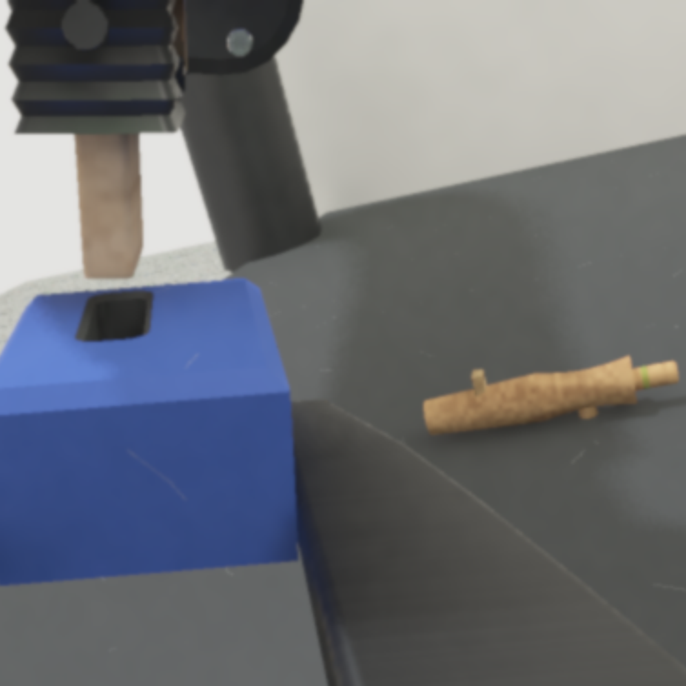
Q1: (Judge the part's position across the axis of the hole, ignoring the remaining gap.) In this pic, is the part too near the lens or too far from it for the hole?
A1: Too far
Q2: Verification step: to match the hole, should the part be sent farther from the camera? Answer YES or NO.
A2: NO
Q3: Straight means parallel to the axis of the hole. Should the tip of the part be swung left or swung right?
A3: It should be swung right.
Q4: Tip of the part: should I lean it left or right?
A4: Right.
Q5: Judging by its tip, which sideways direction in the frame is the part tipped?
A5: Left
